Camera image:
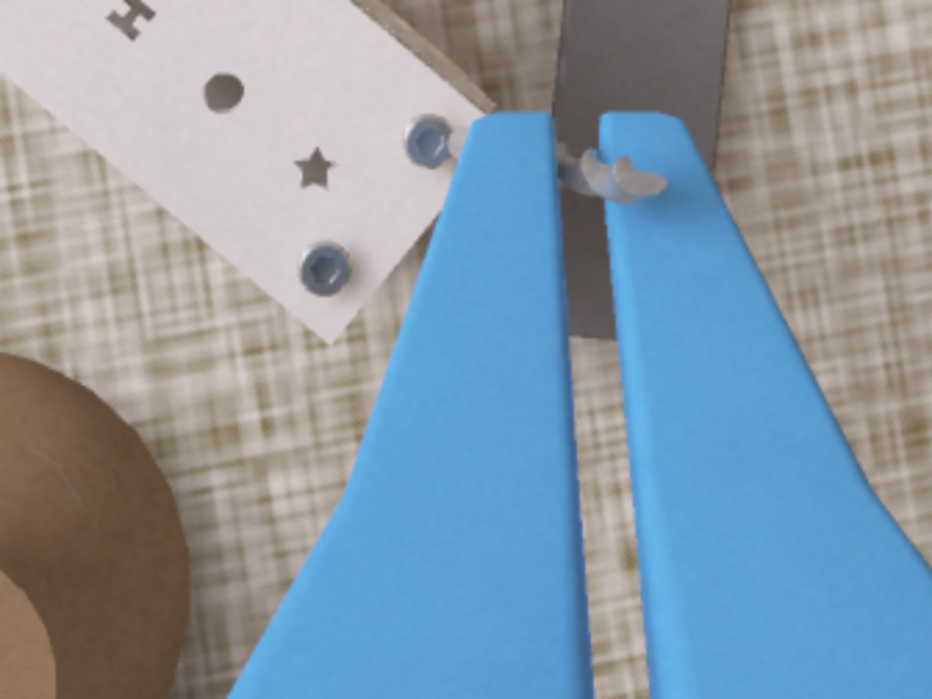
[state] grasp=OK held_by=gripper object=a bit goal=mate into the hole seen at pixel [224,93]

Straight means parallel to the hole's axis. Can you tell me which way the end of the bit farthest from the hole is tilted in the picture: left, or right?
Right
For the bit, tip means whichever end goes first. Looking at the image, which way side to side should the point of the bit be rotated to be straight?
Right
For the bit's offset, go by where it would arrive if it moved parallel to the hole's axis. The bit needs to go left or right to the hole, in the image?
Left
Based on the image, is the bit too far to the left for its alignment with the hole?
No
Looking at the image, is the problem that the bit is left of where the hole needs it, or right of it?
It's right of it.
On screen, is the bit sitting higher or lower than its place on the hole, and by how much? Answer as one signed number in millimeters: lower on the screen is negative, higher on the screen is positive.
-4.1 mm
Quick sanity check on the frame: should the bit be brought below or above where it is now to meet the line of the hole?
Above
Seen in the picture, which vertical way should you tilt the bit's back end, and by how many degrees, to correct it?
Down, 6°
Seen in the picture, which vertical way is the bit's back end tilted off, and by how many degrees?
Up, 6°
